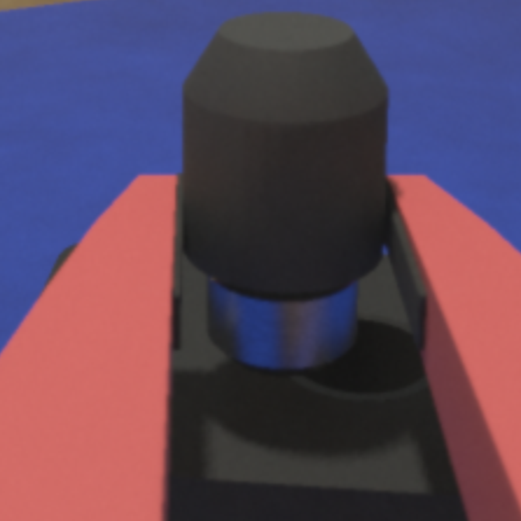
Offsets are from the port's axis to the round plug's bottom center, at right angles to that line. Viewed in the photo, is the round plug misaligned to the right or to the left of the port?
Left
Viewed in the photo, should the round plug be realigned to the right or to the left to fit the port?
Right
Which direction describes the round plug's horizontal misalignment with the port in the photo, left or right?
Left
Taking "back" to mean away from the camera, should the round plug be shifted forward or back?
back
